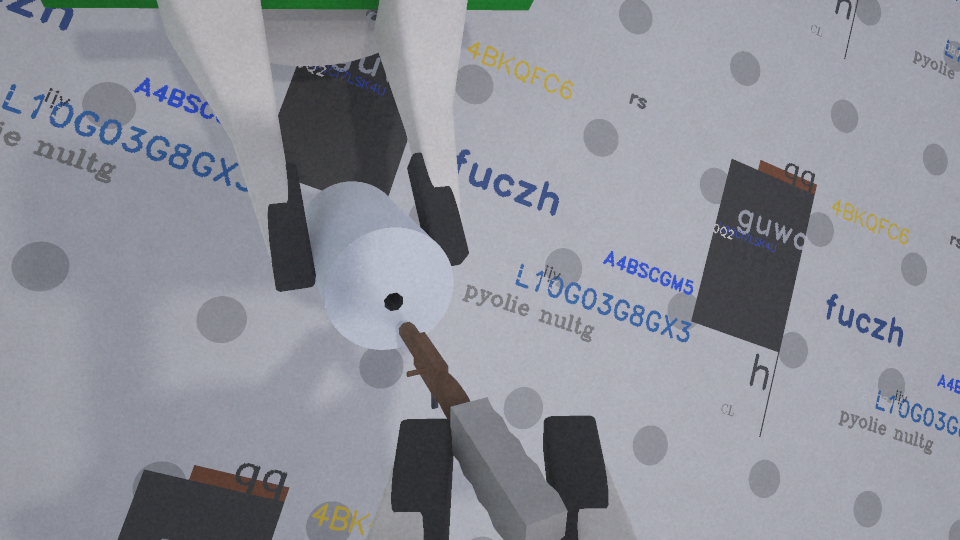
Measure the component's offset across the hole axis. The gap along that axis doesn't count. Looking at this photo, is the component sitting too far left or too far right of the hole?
It's sitting too far right.
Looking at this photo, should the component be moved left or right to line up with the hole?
It should be moved left.
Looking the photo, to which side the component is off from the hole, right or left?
Right
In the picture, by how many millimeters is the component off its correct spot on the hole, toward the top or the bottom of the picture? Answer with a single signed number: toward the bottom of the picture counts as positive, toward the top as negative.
+5.4 mm
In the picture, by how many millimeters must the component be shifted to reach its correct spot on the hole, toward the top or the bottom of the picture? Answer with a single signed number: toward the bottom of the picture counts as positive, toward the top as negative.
-5.4 mm
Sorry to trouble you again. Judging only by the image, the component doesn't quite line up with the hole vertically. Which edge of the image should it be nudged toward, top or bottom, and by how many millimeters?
Top, 5.4 mm
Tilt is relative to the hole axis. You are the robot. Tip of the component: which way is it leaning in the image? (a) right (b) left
b
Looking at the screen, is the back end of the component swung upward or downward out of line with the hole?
downward
